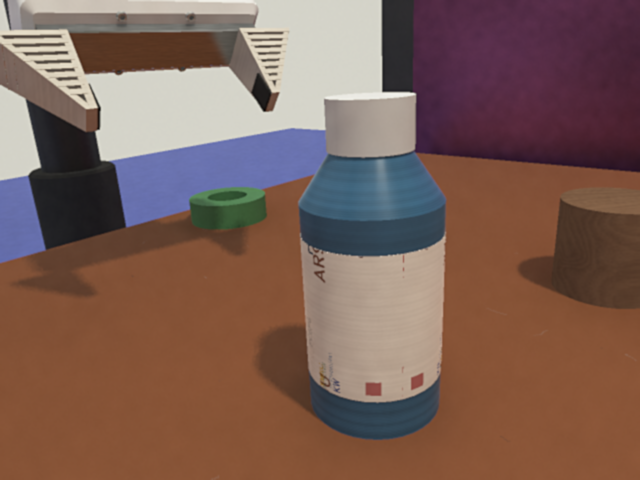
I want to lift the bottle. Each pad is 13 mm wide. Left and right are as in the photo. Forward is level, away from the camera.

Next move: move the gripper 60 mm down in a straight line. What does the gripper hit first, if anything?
Nothing
